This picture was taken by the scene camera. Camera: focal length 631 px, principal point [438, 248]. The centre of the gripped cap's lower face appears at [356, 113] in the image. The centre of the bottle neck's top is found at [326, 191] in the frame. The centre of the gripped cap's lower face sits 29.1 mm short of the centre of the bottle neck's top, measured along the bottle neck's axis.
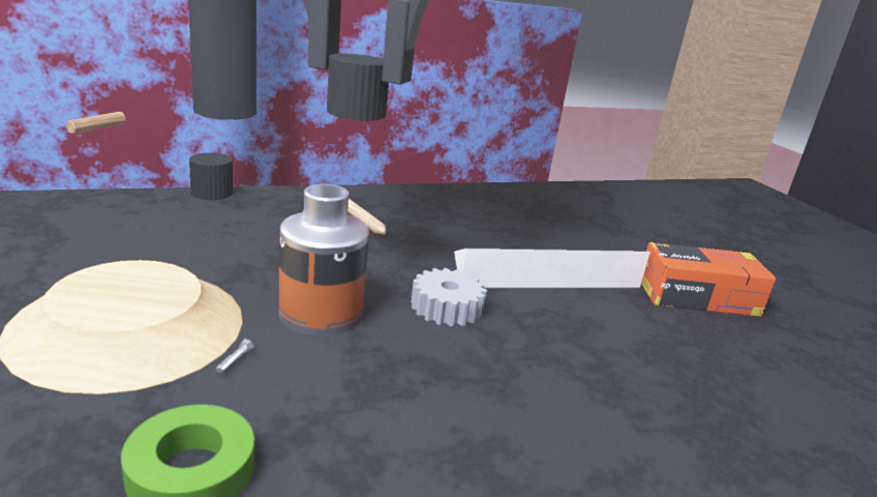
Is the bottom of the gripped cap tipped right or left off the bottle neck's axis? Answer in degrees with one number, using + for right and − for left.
0
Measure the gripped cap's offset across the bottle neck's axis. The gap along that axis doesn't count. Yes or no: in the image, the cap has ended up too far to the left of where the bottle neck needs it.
No
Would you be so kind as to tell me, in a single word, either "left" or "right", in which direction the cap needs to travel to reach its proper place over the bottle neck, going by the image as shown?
left
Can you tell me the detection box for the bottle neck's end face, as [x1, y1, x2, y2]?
[304, 183, 349, 199]
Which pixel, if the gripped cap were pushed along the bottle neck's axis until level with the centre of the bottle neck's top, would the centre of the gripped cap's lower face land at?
[352, 177]
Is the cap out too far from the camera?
Yes
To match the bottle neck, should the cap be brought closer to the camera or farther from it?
Closer
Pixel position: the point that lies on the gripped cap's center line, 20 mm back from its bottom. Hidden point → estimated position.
[359, 65]
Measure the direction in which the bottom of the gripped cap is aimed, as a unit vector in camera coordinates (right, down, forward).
[-0.12, 0.90, 0.42]
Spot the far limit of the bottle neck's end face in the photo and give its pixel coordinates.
[327, 183]
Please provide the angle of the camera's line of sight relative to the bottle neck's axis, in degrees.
69°
